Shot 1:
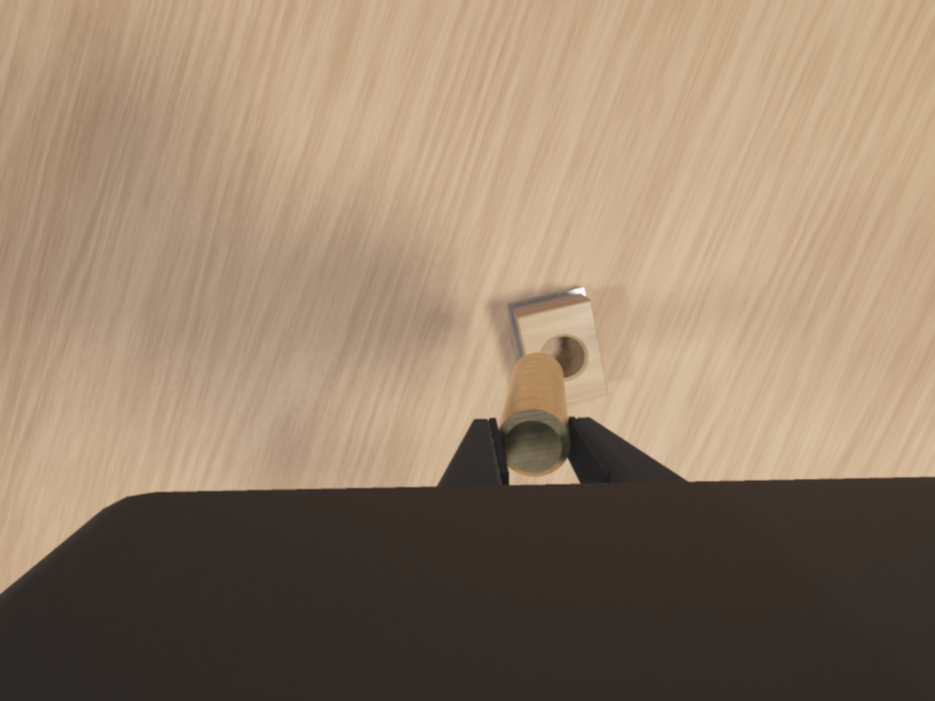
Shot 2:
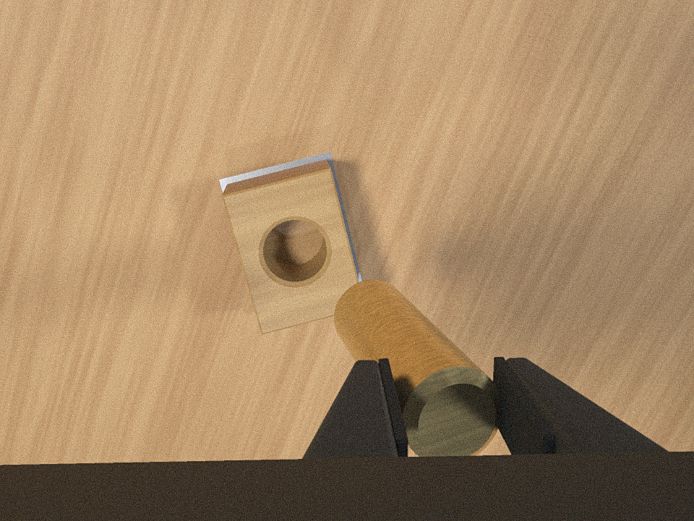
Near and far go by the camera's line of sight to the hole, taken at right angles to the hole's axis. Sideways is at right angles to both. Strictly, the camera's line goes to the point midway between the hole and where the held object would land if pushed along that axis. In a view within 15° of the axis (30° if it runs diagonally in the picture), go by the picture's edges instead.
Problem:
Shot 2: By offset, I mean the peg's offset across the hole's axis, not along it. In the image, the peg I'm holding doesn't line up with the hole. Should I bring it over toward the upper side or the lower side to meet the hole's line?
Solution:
upper
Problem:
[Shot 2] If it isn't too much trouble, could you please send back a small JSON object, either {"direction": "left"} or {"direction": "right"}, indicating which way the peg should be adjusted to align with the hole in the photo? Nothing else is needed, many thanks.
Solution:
{"direction": "left"}
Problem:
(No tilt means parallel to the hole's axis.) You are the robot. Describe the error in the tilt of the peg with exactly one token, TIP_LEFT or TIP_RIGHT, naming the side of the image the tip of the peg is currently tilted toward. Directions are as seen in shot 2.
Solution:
TIP_LEFT
